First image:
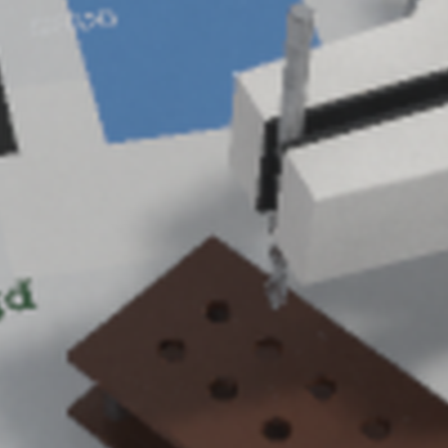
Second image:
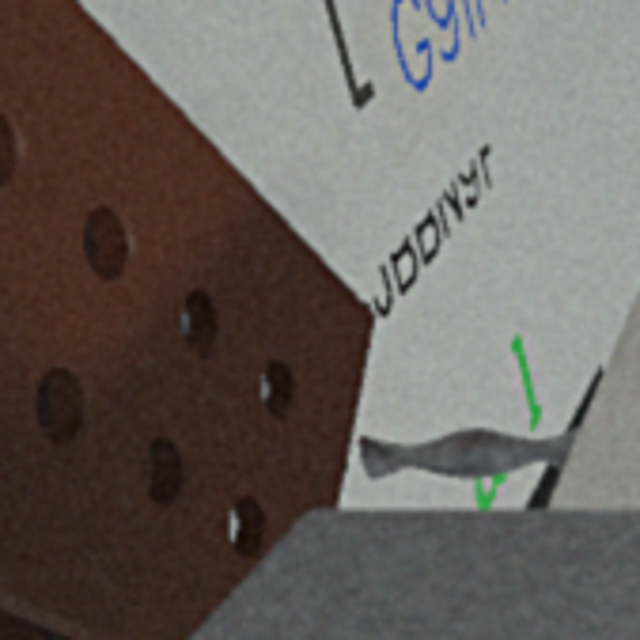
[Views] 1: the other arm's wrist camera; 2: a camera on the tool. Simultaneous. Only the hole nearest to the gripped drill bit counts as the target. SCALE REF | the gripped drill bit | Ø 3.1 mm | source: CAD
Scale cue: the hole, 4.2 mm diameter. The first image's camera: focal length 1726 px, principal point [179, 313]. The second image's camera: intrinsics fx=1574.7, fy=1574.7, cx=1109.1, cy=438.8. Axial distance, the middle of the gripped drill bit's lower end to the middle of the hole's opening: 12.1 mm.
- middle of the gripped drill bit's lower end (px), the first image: [274, 301]
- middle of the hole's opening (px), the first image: [269, 348]
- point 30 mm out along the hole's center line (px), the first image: [286, 211]
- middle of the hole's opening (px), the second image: [166, 471]
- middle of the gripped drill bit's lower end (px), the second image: [366, 457]
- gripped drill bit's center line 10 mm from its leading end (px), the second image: [532, 450]
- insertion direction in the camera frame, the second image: [-1.00, 0.00, 0.00]
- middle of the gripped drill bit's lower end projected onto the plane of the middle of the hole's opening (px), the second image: [165, 457]
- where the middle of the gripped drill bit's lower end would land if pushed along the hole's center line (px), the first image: [268, 353]
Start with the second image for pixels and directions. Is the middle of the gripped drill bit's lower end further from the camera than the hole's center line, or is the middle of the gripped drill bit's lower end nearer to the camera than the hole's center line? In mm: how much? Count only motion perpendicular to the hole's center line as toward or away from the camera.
0.1 mm nearer
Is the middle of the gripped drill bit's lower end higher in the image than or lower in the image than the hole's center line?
higher
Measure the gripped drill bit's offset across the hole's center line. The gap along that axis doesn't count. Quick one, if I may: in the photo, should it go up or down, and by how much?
Down, 0.9 mm
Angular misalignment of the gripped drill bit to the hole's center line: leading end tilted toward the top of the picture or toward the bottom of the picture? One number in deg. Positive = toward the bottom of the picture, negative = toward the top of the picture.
2
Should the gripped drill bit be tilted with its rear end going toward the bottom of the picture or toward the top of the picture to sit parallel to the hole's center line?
down
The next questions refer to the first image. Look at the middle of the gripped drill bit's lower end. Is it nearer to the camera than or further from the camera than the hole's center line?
nearer
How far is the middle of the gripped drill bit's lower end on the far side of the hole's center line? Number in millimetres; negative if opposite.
-0.9
